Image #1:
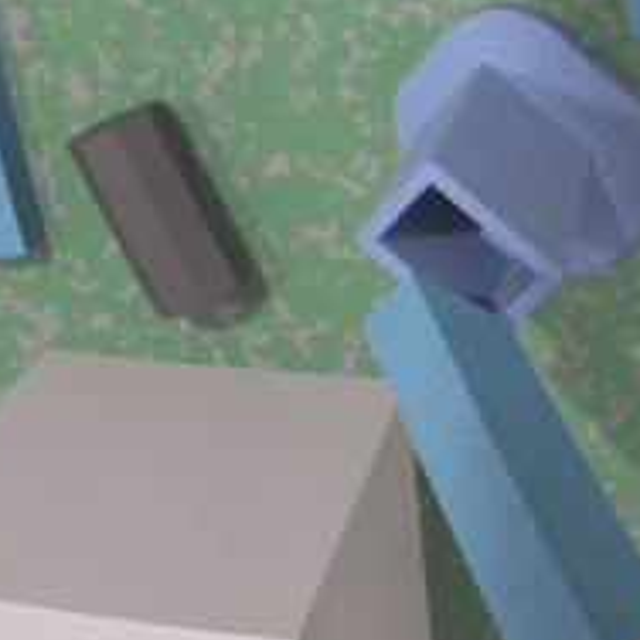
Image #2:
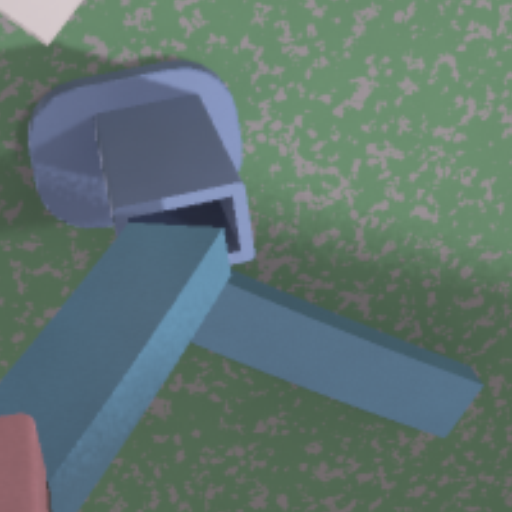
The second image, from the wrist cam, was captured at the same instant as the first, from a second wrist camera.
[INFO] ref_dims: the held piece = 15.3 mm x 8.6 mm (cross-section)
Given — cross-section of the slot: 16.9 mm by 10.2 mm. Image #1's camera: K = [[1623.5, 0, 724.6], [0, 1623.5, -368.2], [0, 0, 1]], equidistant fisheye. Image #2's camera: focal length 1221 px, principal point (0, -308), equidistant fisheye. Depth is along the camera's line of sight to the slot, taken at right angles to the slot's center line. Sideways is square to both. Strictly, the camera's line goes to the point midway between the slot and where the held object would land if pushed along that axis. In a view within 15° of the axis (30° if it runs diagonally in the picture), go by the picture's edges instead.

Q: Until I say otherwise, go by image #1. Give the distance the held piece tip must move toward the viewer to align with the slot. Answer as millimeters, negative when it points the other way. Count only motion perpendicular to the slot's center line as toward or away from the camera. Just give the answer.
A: +4
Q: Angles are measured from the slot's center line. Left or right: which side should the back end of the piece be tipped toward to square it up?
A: Left
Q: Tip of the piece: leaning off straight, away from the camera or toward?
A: Toward
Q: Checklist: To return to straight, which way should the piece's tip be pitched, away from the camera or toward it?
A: The tip should be pitched 6° away from the camera.
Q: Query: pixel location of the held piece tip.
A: (436, 322)
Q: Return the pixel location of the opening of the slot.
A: (457, 257)
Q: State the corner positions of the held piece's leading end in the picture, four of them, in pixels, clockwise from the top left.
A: (410, 270), (508, 320), (461, 370), (361, 322)
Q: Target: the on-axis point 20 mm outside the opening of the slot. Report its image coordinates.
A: (428, 326)
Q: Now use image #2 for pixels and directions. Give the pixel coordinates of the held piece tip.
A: (179, 248)
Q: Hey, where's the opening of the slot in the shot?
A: (185, 235)
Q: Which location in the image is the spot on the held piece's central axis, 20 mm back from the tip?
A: (125, 325)
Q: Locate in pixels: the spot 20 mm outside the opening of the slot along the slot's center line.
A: (204, 292)
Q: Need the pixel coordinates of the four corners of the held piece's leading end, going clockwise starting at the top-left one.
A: (129, 221), (223, 227), (231, 274), (138, 267)
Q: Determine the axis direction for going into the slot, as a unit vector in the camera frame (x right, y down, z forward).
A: [0.00, 0.00, 1.00]
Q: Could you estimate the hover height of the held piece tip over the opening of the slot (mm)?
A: 11
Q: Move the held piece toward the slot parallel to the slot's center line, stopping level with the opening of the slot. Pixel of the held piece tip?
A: (170, 219)
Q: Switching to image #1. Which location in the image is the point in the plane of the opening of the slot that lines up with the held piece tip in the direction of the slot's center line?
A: (451, 285)
